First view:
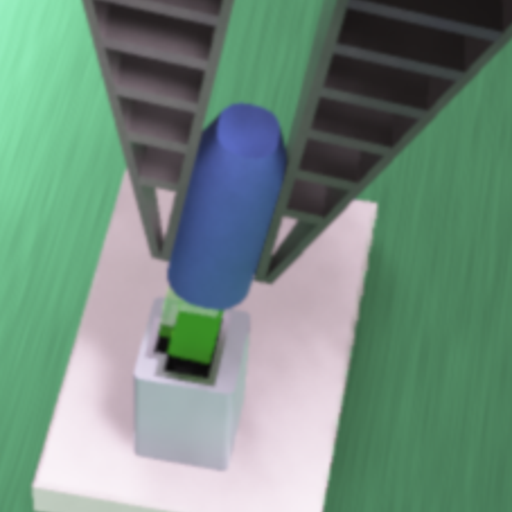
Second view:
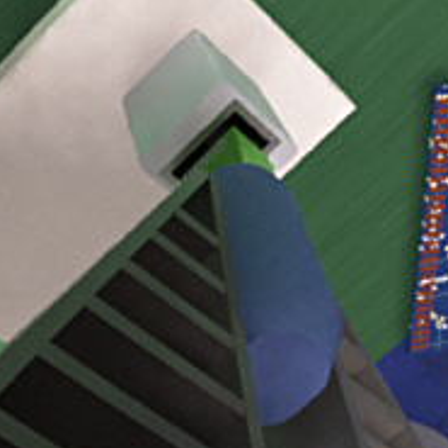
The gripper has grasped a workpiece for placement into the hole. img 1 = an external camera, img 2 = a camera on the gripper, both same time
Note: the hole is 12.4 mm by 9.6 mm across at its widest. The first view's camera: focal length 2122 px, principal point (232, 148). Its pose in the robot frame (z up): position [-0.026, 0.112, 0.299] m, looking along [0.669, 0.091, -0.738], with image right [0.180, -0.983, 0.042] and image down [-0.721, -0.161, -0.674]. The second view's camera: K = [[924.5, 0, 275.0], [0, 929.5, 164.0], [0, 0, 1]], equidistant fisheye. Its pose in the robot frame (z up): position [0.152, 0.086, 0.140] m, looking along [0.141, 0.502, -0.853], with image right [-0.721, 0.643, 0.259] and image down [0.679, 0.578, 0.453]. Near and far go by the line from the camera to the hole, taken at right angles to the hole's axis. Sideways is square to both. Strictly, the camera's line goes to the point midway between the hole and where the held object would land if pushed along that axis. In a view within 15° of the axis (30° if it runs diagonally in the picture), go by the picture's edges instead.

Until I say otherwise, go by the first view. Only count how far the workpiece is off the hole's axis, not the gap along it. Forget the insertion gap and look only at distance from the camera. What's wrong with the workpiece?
Too far from the camera.
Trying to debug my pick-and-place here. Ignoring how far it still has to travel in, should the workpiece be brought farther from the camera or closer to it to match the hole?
Closer
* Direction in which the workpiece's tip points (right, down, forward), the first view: [-0.18, 0.66, 0.73]
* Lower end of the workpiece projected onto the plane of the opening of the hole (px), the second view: (216, 162)
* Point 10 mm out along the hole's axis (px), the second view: (236, 192)
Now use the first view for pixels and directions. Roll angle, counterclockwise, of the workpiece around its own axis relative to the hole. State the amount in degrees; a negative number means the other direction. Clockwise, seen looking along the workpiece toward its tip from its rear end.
2.5
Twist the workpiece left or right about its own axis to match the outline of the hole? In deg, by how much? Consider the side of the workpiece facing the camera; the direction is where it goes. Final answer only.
2.5 degrees left
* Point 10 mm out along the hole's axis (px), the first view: (195, 305)
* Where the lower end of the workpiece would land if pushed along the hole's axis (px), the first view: (193, 340)
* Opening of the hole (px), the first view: (193, 344)
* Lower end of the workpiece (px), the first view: (193, 330)
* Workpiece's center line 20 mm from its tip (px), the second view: (237, 239)
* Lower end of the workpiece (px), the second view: (220, 170)
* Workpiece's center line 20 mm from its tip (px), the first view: (215, 251)
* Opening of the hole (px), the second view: (220, 157)
